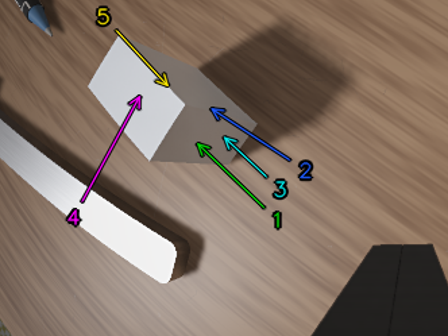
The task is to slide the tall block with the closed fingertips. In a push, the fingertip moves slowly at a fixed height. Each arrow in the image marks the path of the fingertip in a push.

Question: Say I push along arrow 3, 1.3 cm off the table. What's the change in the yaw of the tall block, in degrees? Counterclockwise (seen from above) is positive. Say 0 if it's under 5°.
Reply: 0
